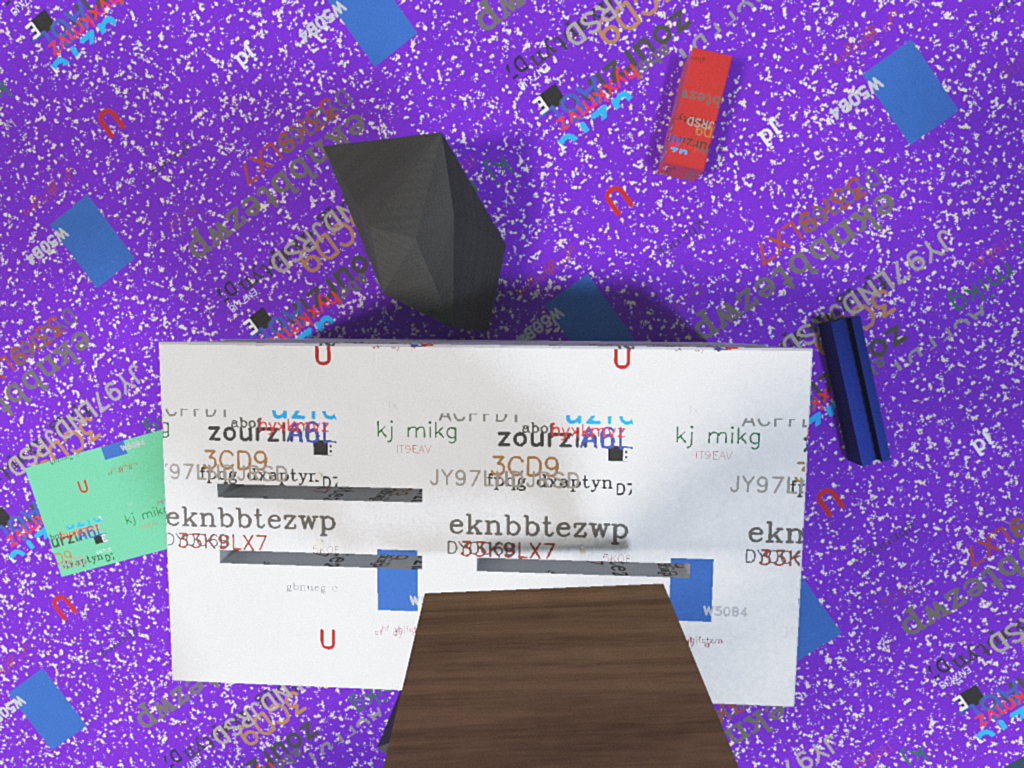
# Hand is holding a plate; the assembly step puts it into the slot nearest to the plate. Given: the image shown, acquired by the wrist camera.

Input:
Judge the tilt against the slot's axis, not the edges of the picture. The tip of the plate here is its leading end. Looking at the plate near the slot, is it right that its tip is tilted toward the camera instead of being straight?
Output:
Yes
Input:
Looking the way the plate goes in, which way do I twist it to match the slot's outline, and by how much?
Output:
Clockwise, 3°
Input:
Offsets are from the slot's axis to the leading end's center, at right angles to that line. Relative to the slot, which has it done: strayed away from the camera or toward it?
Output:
toward
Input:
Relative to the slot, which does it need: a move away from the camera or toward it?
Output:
away
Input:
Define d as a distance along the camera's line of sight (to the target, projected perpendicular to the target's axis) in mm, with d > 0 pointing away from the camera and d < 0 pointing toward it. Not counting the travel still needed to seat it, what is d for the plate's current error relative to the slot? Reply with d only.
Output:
-1.9
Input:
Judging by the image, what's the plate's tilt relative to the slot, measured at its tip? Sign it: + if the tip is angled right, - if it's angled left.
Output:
-2°
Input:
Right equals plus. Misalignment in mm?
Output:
-10.4 mm
